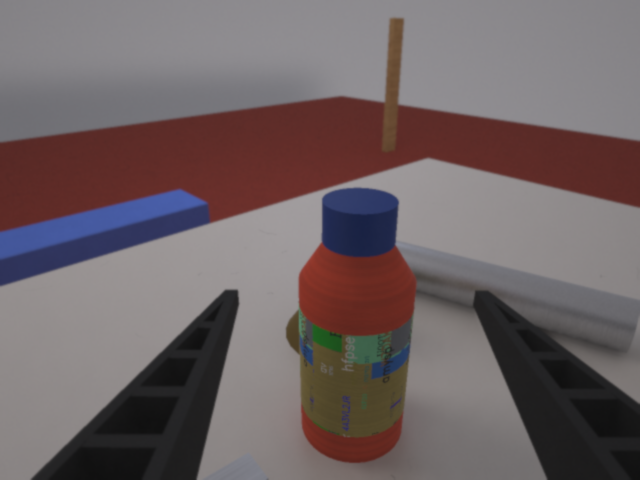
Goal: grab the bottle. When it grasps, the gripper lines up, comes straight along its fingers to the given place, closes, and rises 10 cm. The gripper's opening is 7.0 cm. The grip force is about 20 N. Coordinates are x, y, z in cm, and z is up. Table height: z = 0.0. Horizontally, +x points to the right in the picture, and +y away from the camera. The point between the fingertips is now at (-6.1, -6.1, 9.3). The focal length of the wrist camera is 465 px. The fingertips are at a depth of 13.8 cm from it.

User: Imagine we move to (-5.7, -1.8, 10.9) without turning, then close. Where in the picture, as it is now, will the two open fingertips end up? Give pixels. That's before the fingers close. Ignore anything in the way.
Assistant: (267, 198) and (457, 199)

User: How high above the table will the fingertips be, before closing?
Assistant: 10.9 cm

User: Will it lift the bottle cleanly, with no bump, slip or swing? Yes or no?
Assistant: Yes

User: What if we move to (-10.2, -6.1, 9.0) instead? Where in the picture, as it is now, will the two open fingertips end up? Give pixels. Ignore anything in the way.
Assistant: (103, 305) and (335, 306)
